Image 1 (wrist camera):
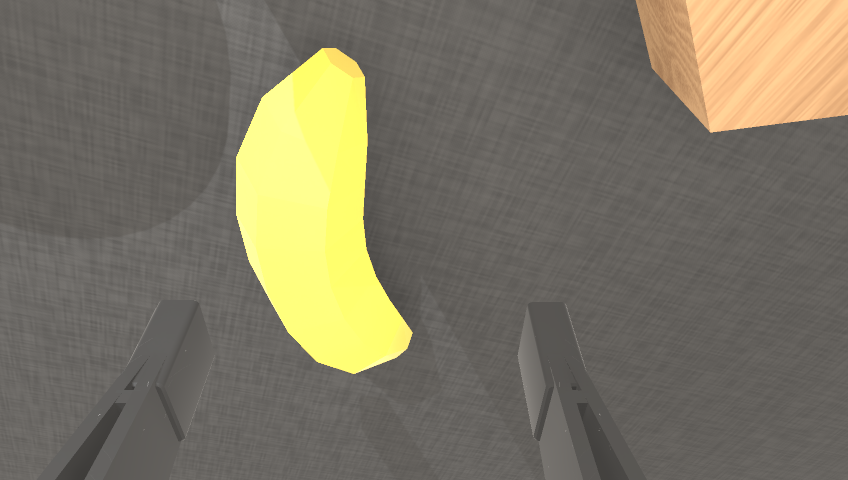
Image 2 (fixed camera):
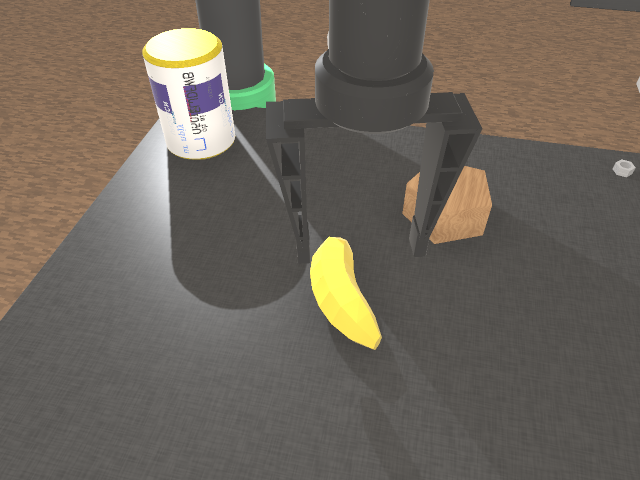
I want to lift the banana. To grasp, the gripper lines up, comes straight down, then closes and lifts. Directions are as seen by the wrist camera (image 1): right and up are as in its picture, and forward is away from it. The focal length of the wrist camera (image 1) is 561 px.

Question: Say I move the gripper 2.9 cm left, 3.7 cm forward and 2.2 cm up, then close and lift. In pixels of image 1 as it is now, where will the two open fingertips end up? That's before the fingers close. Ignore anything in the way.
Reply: [160, 236] and [408, 238]

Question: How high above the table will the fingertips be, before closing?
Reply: 0.5 cm

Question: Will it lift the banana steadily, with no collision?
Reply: Yes.
